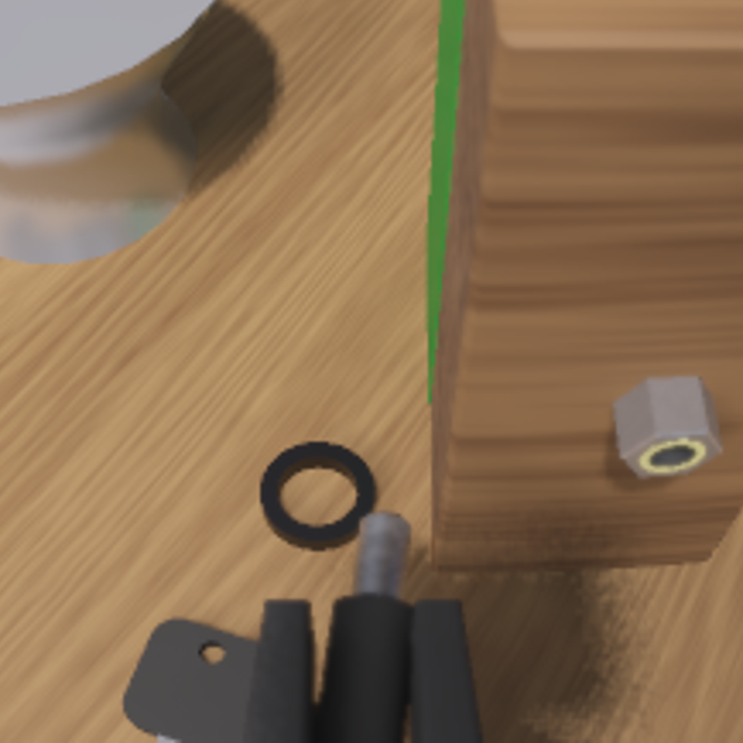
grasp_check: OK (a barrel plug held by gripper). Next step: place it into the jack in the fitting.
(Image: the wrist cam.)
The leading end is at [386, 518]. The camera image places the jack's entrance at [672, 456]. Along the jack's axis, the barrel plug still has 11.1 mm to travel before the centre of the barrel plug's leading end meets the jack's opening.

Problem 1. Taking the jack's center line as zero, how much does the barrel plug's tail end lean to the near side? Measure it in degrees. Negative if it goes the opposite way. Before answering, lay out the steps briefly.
Leading end at [386, 518]
20 mm back along its center line: [365, 688]
If it were straight, that would be at [382, 690]
The difference has a component of 2.1 px to the near side
At about 2.94 px/mm, that's 2.1 / 2.94 = 0.7 mm
Its tail end leans asin(0.7 / 20) = 2° that way, so its leading end points to the far side
Final answer: 2
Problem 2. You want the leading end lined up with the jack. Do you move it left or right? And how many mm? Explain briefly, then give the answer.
Leading end at [386, 518], jack at [672, 456]
Gap along the axis ≈ 11.1 mm
Pushed straight in, it lands at [388, 432]
Its miss has a component of 282.3 px left
Scale that way ≈ 8.59 px/mm
Offset = 282.3 / 8.59 = 32.9 mm
Final answer: 32.9 mm right
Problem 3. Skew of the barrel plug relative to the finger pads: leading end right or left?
right
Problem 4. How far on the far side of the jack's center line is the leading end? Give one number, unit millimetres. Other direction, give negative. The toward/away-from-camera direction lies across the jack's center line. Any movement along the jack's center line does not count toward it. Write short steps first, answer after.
Leading end at [386, 518], jack at [672, 456]
Gap along the axis ≈ 11.1 mm
Pushed straight in, it lands at [388, 432]
Its miss has a component of 50.7 px to the near side
Scale that way ≈ 3.87 px/mm
Offset = 50.7 / 3.87 = 13.1 mm
Final answer: -13.1
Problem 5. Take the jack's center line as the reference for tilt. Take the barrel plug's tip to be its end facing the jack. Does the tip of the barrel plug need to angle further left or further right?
Further left
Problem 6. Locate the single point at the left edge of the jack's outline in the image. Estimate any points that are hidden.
[648, 459]
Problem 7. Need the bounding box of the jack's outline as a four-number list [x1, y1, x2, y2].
[648, 444, 696, 467]
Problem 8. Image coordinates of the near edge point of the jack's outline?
[674, 445]
